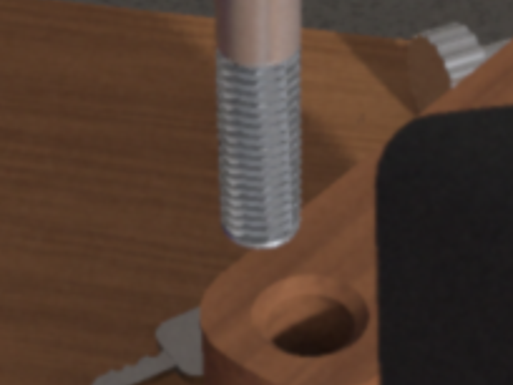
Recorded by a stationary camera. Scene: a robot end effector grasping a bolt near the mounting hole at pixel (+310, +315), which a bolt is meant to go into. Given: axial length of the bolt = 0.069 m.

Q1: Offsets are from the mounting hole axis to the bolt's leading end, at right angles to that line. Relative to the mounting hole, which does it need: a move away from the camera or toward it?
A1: toward
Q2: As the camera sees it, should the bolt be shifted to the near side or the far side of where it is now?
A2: the near side
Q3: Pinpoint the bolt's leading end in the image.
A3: (260, 224)
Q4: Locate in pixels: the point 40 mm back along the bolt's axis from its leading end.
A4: (257, 3)
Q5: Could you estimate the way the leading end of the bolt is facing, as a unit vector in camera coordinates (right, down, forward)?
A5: [0.02, 0.74, 0.67]
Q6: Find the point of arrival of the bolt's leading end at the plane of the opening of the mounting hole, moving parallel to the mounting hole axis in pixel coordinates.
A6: (260, 251)
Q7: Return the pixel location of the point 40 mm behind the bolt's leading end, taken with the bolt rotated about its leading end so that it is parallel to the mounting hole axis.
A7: (254, 1)
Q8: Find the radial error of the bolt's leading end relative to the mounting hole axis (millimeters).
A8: 16 mm
